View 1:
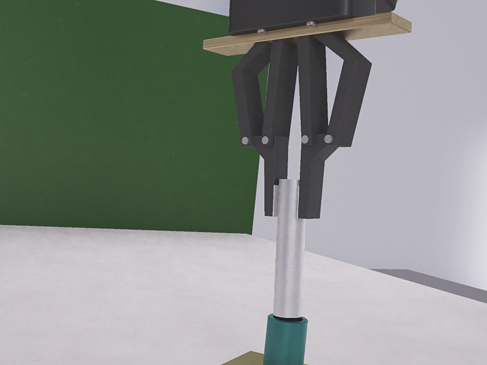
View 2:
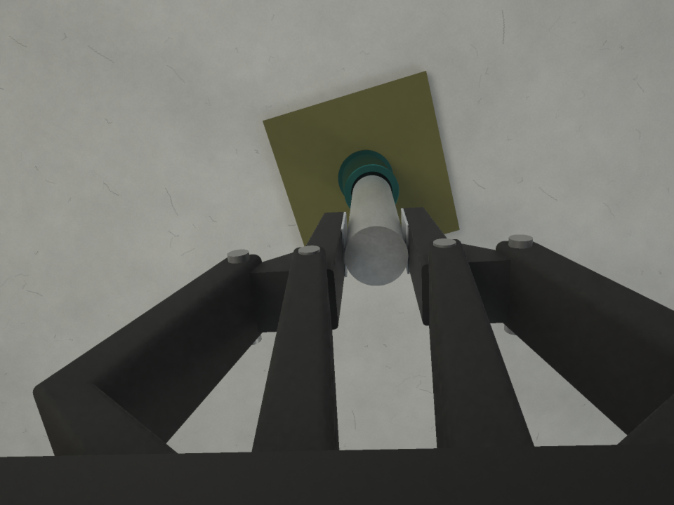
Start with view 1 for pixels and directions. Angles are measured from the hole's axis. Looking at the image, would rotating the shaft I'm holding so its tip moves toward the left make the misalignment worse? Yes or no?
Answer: No
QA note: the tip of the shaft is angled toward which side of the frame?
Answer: Right
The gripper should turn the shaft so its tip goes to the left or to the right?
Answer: So the tip goes to the left.
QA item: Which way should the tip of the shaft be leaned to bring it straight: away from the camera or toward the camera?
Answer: The tip should be leaned 2° away from the camera.
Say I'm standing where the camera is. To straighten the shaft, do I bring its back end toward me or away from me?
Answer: Toward
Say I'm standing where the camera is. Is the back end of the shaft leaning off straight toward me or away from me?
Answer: Away
